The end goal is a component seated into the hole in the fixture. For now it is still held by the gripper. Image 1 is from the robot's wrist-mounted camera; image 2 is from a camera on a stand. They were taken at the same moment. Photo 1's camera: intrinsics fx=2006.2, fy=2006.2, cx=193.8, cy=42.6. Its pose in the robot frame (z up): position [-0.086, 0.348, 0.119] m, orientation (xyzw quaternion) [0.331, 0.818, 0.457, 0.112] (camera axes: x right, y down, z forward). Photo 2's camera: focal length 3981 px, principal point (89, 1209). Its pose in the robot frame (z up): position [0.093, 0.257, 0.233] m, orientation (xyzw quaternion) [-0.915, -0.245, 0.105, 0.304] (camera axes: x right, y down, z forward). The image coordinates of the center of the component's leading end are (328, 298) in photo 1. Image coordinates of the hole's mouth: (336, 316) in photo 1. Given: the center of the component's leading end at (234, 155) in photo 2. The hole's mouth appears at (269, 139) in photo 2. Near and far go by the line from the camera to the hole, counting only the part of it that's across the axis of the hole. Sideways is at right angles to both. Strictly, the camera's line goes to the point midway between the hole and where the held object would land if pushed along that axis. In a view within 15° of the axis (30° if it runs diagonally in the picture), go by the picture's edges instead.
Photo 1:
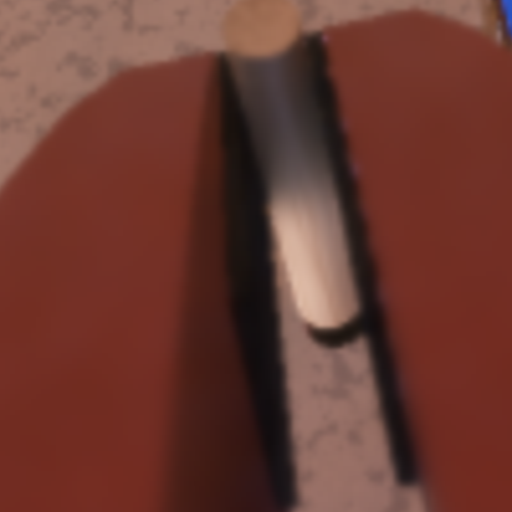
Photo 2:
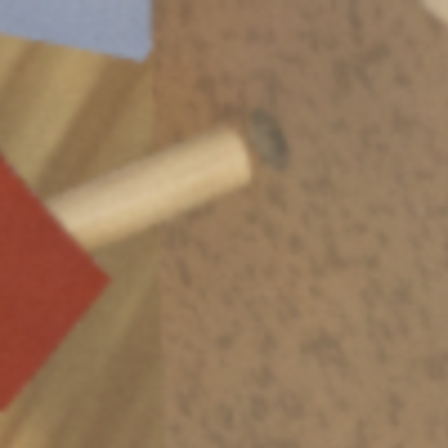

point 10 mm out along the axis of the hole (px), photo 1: (304, 253)
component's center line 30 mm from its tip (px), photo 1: (264, 39)
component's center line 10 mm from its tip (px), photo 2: (107, 209)
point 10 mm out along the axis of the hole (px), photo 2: (150, 196)
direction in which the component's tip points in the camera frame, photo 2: [0.88, -0.43, 0.22]
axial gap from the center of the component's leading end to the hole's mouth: 2.9 mm
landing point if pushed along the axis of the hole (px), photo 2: (268, 139)
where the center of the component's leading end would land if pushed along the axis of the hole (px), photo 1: (337, 316)
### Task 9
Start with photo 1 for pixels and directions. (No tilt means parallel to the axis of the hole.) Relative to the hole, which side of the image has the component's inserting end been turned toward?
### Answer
Left
